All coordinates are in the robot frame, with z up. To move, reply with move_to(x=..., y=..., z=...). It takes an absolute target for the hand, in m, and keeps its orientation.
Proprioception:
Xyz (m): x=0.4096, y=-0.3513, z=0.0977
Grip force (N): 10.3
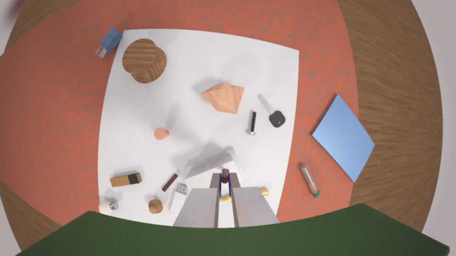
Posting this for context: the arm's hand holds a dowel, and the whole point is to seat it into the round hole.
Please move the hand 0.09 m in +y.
move_to(x=0.4096, y=-0.2613, z=0.0977)
